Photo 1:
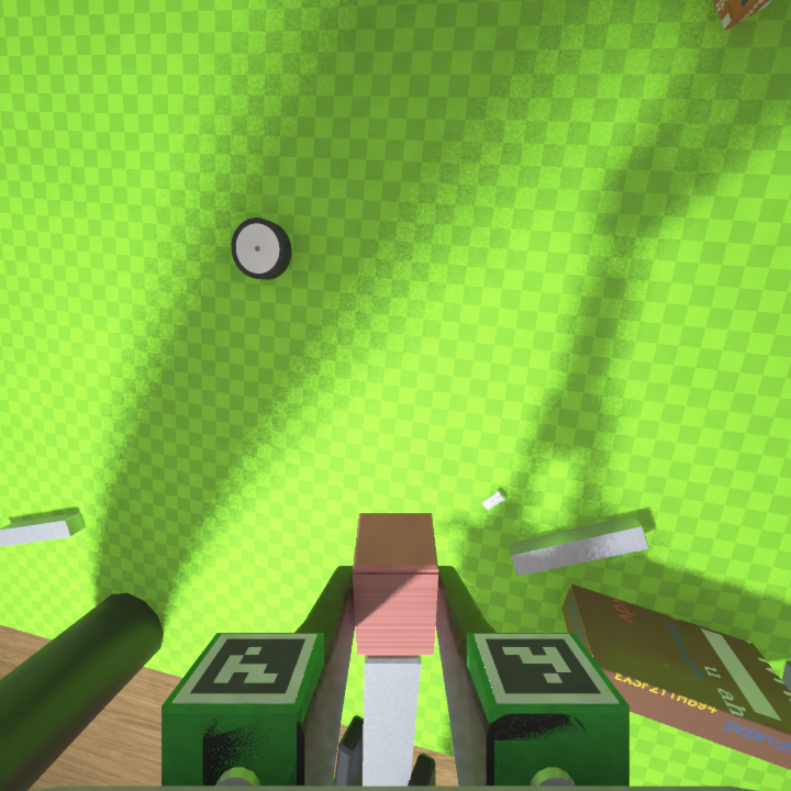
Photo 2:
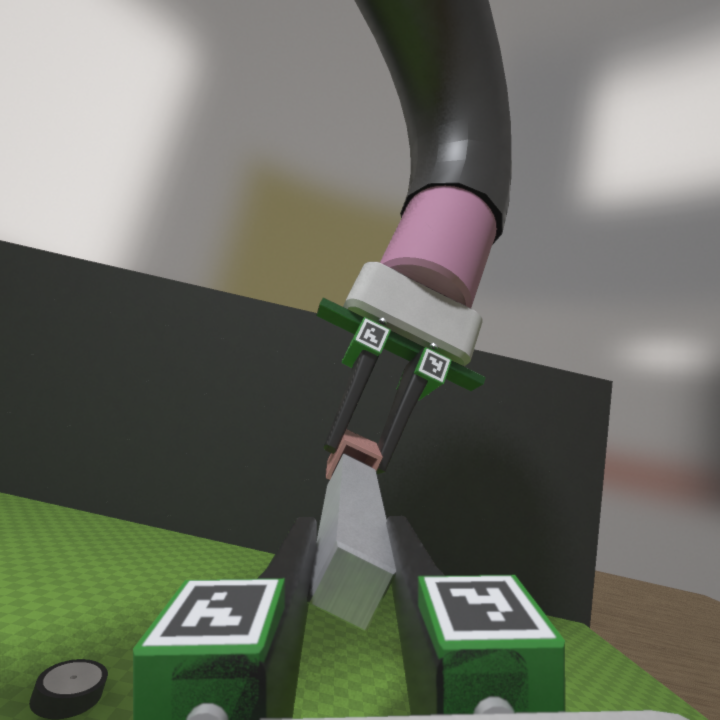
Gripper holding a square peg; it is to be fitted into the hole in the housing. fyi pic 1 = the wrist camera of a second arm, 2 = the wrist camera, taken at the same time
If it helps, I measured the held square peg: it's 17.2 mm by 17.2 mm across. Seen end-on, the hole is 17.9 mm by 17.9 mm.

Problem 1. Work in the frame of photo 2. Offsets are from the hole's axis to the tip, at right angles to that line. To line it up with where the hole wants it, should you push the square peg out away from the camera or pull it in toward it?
Pull in
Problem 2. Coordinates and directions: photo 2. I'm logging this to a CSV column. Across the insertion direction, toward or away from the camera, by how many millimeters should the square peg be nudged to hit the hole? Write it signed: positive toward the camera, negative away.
1.5
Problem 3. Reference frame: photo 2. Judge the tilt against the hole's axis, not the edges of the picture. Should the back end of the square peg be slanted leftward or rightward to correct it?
It should be slanted rightward.
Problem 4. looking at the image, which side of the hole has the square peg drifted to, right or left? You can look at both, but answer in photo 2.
left
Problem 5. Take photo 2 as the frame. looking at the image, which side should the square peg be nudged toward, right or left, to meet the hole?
right
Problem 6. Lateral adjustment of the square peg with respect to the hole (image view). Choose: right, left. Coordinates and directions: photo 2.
Right
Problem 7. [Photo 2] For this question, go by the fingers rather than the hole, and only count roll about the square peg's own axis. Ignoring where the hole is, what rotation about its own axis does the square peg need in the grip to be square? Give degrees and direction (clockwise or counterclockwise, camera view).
27° counterclockwise
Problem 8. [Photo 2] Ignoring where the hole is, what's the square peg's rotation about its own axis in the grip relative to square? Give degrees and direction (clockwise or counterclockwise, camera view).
27° clockwise
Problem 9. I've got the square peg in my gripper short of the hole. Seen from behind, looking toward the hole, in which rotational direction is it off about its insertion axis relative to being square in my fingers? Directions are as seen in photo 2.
Clockwise
